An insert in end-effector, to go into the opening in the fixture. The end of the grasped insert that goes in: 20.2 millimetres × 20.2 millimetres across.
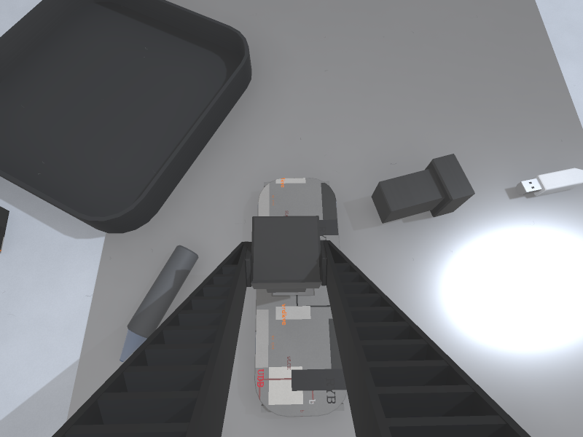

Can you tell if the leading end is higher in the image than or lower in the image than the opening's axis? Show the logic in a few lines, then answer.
Leading end at [286, 273], opening at [292, 274]
Gap along the axis ≈ 9.5 mm
Pushed straight in, it lands at [286, 277]
Its miss has a component of 2.7 px toward the bottom of the picture
Scale that way ≈ 1.73 px/mm
Offset = 2.7 / 1.73 = 1.6 mm
Answer: Lower
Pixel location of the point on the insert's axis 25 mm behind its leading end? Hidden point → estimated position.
[286, 262]
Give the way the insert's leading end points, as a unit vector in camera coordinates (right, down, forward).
[-0.02, 0.36, 0.93]
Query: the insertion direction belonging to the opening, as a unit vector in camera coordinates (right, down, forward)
[-0.01, 0.36, 0.93]
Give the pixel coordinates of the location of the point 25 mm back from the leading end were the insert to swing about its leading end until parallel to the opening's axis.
[285, 262]
